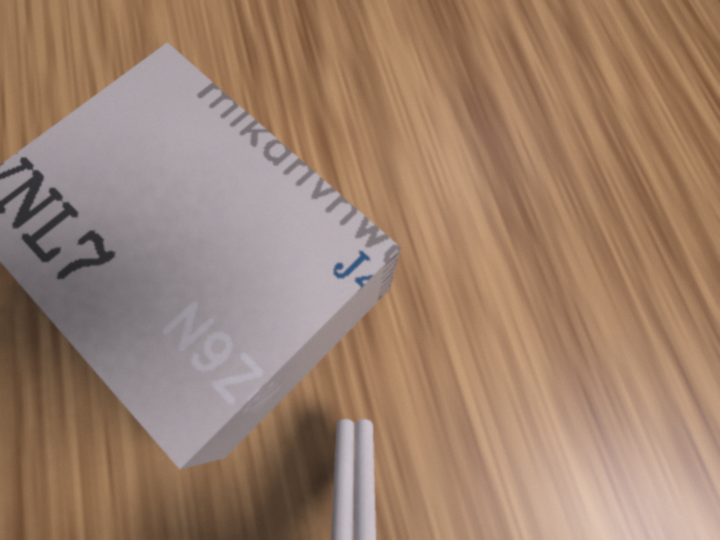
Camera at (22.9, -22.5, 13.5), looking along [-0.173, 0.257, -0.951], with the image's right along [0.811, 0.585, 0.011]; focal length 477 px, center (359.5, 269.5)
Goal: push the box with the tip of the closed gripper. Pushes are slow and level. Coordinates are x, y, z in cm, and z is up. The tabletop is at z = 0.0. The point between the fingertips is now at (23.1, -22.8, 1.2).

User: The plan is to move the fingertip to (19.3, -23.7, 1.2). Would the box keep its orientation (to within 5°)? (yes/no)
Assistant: no

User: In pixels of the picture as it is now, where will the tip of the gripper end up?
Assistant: (214, 377)

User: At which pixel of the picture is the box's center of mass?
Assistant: (196, 250)

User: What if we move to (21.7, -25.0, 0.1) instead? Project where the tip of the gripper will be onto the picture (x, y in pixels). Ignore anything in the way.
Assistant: (263, 478)
